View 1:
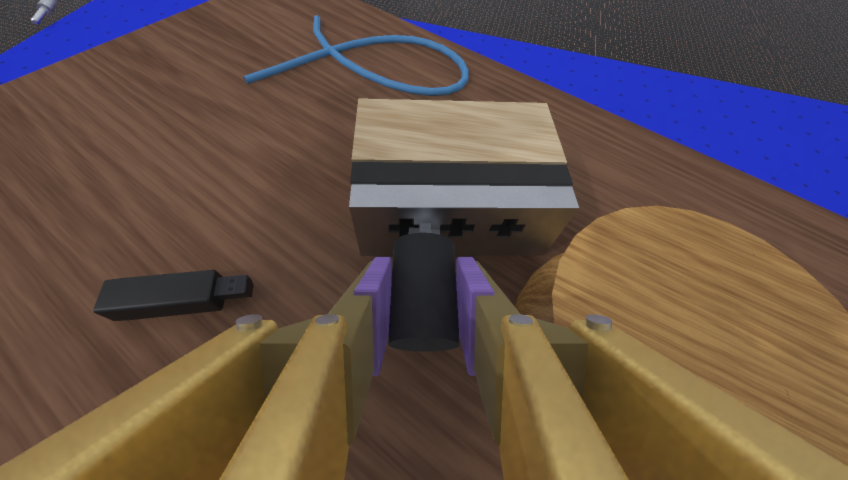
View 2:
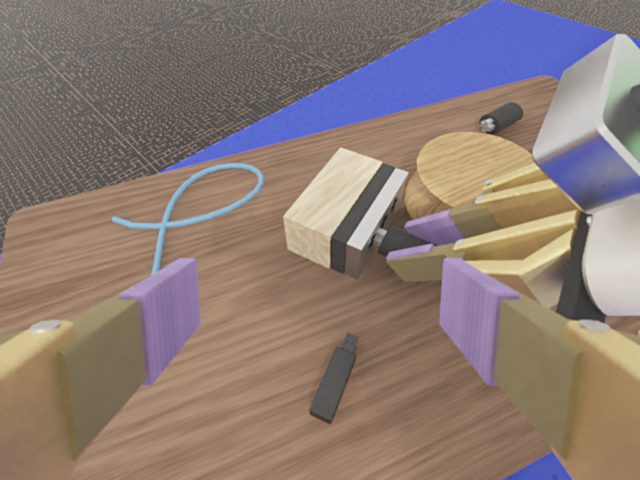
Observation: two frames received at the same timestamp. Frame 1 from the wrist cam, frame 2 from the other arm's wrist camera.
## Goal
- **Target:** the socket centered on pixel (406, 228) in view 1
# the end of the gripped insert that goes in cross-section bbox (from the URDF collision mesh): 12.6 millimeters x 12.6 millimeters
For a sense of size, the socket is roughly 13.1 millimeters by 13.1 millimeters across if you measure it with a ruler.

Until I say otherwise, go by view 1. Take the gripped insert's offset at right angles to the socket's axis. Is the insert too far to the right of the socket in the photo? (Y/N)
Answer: Y

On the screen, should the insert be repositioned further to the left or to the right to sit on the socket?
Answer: It should be repositioned further to the left.

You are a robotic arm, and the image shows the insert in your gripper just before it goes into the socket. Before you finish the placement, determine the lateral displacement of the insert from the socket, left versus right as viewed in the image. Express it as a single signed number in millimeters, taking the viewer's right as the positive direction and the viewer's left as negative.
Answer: +7 mm

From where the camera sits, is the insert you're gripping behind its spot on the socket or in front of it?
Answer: Behind

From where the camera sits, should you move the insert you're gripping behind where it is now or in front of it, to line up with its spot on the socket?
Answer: In front

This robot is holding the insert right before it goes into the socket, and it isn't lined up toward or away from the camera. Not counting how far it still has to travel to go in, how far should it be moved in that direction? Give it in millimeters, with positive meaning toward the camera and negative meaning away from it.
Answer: +2 mm

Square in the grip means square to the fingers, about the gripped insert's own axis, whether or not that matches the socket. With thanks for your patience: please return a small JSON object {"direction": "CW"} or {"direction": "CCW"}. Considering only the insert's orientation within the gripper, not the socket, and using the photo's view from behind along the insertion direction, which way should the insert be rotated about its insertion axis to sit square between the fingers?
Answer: {"direction": "CCW"}

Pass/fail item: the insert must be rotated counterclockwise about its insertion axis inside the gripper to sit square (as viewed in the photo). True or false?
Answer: True

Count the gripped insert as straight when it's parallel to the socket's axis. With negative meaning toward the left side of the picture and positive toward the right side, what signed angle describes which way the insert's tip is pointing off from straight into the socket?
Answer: +1.8°
